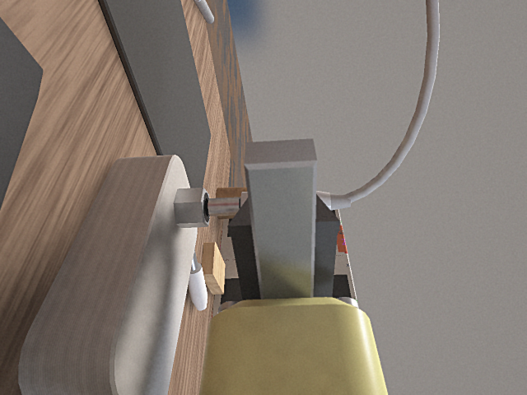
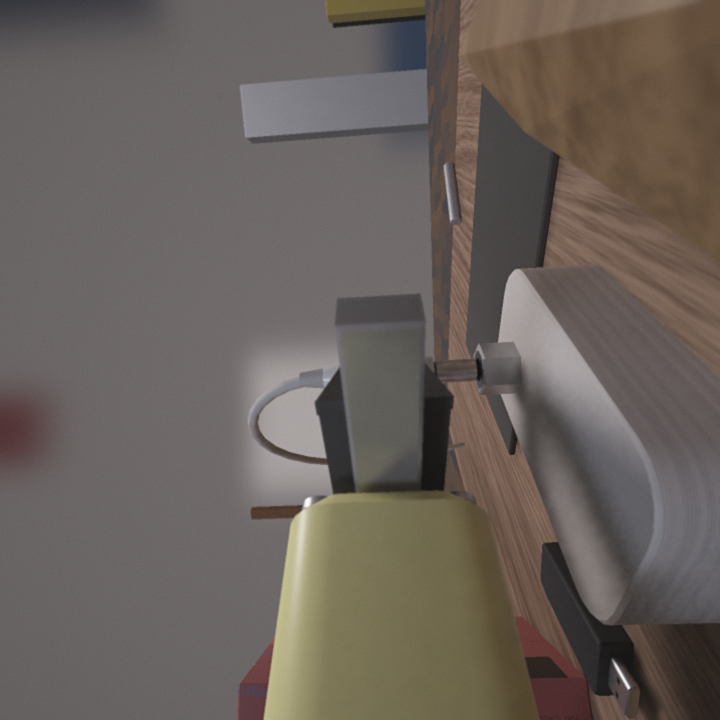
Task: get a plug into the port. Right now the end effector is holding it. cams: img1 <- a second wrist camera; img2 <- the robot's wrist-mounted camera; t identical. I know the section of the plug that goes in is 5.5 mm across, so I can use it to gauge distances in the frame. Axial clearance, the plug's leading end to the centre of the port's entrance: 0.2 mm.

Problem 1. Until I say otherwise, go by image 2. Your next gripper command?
It's lined up and straight, so guide it straight in.
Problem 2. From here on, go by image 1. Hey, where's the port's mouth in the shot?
x=206, y=207
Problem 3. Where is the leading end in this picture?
x=207, y=207
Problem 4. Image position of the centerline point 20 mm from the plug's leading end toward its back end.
x=271, y=204
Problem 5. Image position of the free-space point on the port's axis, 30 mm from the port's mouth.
x=304, y=202
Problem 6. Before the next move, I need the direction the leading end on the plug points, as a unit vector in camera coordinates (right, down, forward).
[-1.00, 0.04, 0.06]
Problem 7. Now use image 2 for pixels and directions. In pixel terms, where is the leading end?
x=477, y=369
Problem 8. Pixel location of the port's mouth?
x=478, y=369
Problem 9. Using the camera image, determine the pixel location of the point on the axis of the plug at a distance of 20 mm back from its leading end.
x=395, y=374
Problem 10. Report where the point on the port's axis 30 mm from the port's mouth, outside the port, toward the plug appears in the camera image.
x=355, y=375
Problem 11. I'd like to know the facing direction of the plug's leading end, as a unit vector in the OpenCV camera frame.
[1.00, -0.06, -0.05]
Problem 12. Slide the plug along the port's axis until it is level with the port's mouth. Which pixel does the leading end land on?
x=478, y=369
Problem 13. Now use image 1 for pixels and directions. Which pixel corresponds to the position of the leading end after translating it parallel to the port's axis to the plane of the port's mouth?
x=206, y=207
